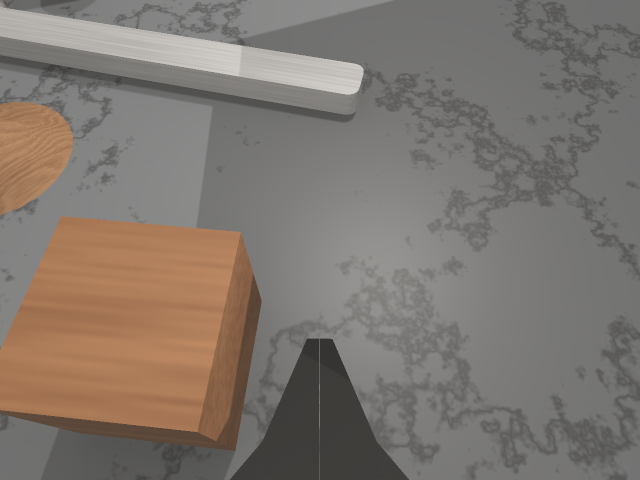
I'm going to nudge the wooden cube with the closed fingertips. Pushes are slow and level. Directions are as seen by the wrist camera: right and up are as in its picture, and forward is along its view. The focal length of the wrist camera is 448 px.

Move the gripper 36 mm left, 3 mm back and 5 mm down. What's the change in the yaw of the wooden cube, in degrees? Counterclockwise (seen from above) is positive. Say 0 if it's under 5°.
-19
